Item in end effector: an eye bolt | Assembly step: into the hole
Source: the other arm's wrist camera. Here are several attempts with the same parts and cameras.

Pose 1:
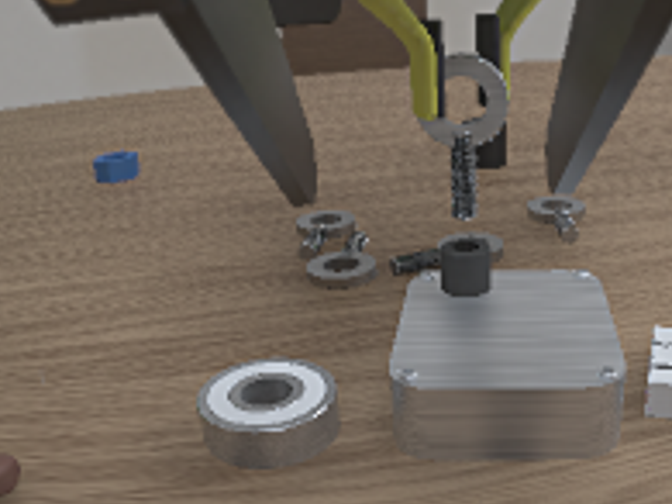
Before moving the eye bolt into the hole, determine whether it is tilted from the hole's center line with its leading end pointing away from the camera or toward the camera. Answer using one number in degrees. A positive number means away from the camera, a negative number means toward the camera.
0.0

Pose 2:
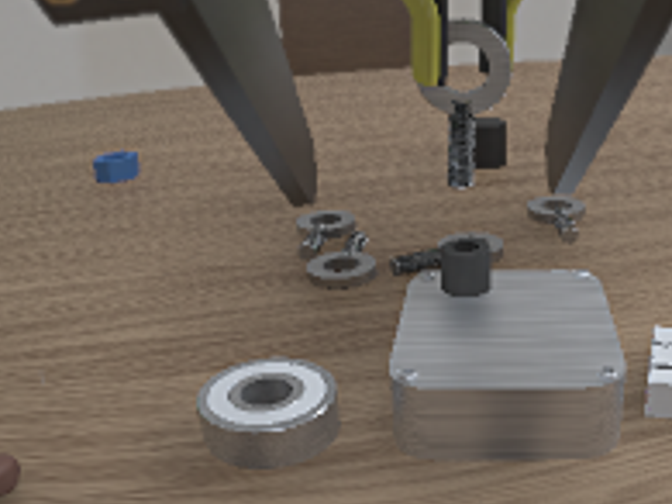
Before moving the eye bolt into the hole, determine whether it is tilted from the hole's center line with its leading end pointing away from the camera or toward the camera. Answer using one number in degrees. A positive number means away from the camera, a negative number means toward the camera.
4.3

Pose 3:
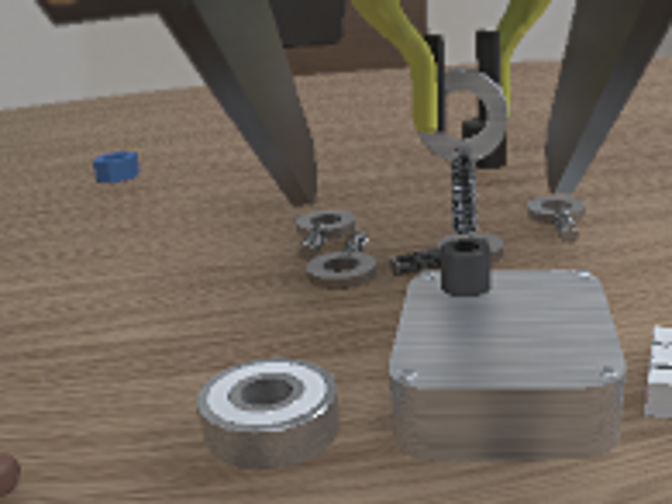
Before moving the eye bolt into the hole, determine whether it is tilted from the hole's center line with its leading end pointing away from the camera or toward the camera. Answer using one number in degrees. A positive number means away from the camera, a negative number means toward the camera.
-2.6

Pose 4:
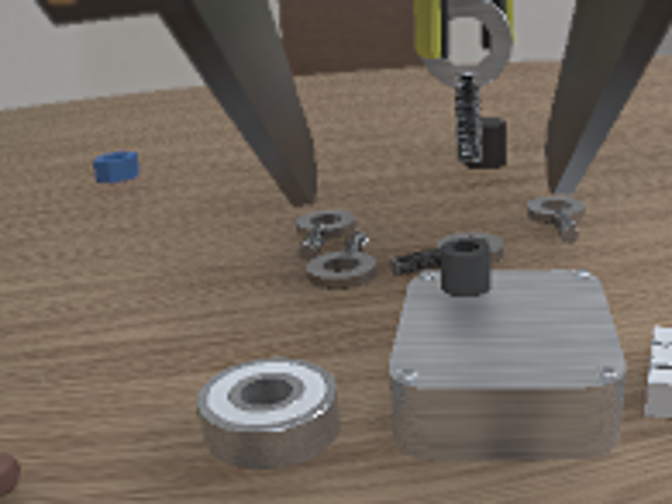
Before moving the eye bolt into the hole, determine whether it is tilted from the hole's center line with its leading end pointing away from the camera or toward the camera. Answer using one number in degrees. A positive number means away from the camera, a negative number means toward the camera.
0.2

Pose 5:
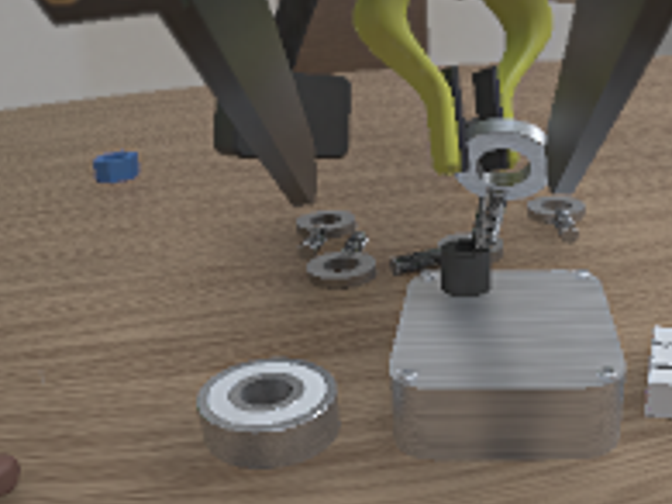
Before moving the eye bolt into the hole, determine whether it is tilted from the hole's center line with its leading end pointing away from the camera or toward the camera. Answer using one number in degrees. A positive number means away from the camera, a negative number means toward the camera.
33.4

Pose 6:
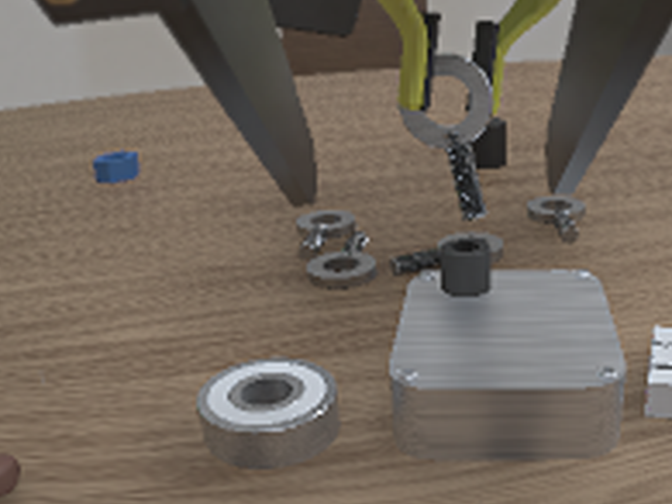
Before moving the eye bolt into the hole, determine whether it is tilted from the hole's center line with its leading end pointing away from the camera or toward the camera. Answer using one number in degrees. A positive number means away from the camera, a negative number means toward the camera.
-6.1

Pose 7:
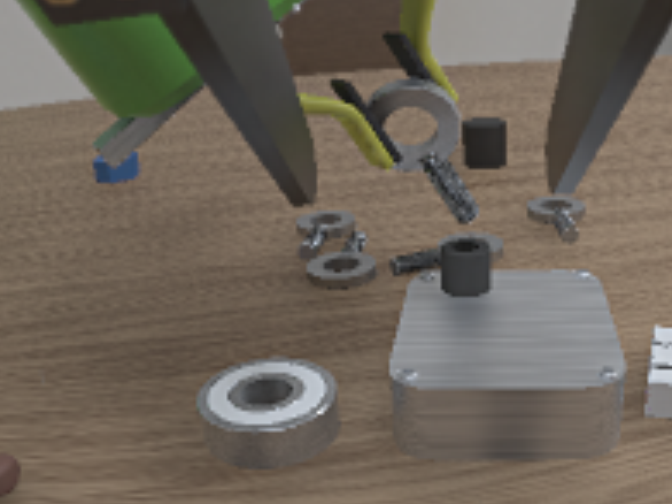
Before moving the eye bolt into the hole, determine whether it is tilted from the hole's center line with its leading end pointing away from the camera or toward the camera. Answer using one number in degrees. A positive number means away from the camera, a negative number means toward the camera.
19.6

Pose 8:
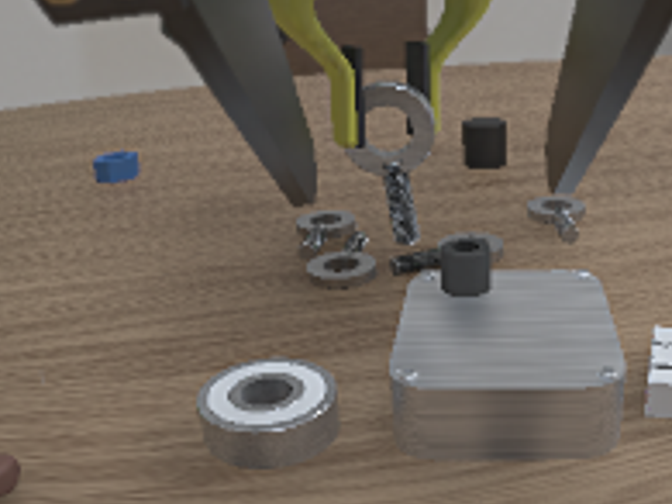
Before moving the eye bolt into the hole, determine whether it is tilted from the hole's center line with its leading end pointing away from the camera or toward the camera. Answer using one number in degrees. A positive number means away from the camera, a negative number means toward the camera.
5.0
